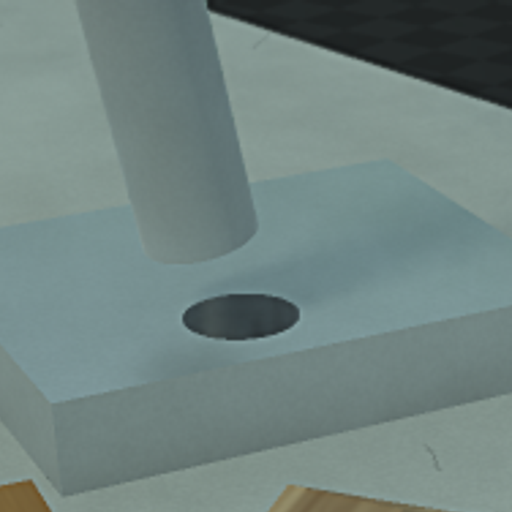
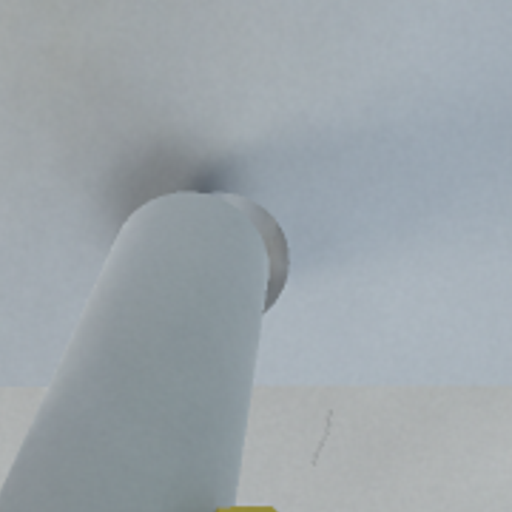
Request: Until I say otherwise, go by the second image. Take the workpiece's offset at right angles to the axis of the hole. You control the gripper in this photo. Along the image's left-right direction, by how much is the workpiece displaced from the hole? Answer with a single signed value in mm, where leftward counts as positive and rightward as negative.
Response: +2.8 mm
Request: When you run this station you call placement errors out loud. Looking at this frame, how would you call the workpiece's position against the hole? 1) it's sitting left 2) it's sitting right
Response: 1
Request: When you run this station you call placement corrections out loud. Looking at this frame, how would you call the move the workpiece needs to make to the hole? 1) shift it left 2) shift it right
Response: 2
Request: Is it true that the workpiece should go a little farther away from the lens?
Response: Yes
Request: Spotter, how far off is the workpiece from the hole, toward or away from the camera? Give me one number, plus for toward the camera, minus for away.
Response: +4.6 mm
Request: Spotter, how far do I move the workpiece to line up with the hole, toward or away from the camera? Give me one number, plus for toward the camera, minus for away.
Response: -4.6 mm
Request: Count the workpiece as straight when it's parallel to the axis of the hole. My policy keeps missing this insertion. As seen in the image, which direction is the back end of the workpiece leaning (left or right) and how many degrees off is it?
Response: Left, 11 degrees
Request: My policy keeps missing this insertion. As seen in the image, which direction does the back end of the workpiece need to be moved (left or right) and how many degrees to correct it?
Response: Right, 11 degrees
